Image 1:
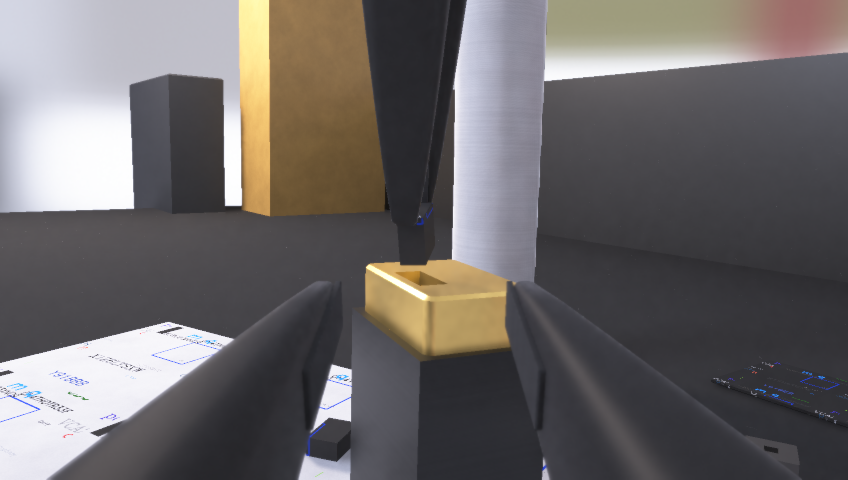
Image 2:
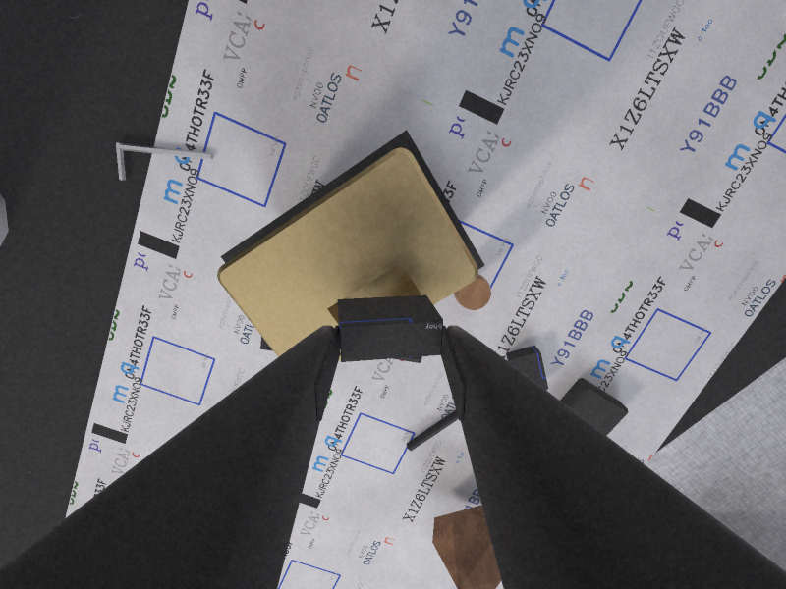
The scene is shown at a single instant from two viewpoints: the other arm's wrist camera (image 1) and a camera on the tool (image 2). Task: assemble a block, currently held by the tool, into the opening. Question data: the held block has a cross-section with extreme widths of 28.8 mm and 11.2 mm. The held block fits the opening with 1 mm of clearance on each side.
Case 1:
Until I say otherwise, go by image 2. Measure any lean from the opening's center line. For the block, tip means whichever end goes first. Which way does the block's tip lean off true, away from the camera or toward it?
Toward
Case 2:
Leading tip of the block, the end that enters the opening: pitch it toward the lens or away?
Away
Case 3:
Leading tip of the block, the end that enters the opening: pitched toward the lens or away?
Toward the lens
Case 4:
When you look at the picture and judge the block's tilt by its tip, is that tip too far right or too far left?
The tip is too far left.
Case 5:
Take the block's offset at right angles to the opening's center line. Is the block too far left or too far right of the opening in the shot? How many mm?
Right, 3 mm
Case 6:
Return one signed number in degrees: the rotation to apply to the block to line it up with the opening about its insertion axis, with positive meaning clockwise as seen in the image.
-32
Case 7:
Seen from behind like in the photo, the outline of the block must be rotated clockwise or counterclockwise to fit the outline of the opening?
counterclockwise
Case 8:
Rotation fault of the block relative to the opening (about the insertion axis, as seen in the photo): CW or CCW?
CW
